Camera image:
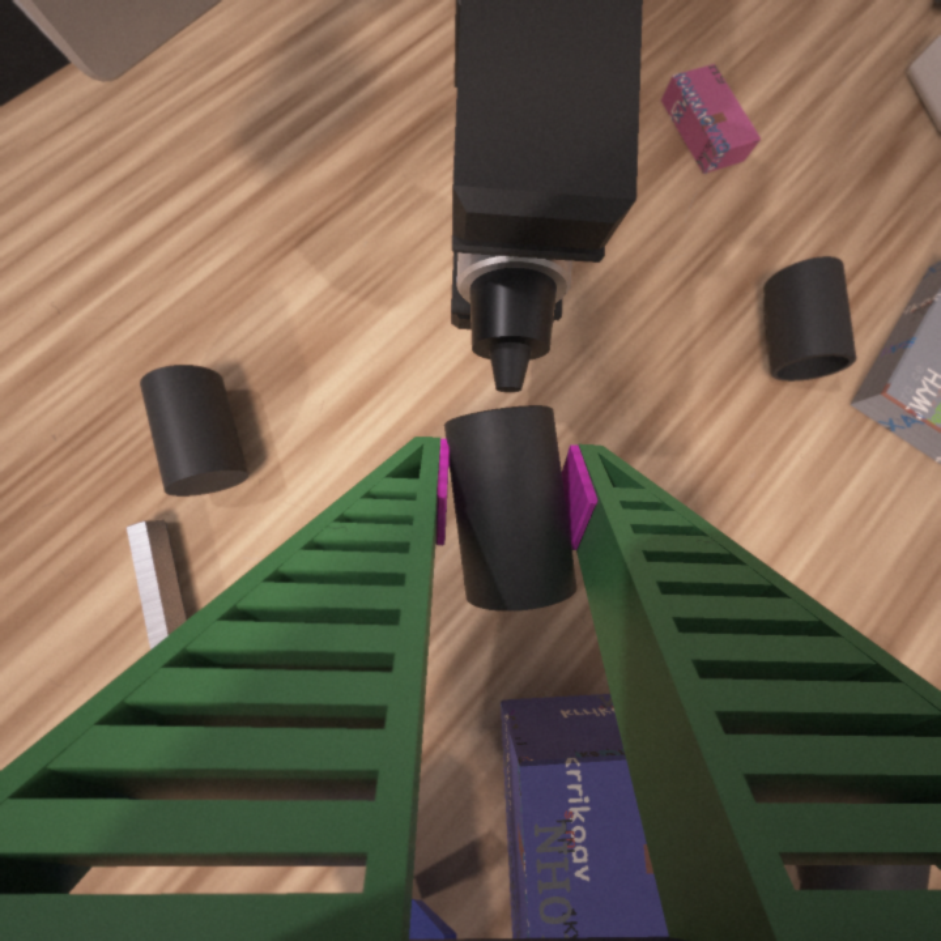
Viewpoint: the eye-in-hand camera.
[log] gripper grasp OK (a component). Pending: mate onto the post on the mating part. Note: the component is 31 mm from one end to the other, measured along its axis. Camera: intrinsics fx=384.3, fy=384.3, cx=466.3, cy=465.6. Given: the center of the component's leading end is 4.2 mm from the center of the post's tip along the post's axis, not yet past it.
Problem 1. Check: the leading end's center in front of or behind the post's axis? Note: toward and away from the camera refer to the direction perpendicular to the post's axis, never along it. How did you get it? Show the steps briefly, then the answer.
Leading end at [497, 416], post at [508, 389]
Gap along the axis ≈ 4.2 mm
Pushed straight on, it lands at [498, 393]
Its miss has a component of 3.5 px away from the viewer
Scale that way ≈ 1.31 px/mm
Offset = 3.5 / 1.31 = 2.7 mm
So: Behind

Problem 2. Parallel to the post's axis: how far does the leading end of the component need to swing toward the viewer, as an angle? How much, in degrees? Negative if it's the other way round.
-1

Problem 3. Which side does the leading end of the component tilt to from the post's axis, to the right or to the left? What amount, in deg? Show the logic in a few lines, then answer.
Leading end at [497, 416]
30 mm back along its center line: [519, 585]
If it were straight, that would be at [490, 587]
The difference has a component of 29.0 px to the right
At about 5.73 px/mm, that's 29.0 / 5.73 = 5.1 mm
Its tail end leans asin(5.1 / 30) = 10° that way, so its leading end points to the left
So: Left, 10°

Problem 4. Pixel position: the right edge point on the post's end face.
[521, 390]

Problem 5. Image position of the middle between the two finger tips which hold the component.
[505, 467]

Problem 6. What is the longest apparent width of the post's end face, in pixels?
26 px

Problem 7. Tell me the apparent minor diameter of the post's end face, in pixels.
6 px

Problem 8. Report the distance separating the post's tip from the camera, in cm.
6.7 cm

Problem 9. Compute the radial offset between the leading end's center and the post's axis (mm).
3.2 mm
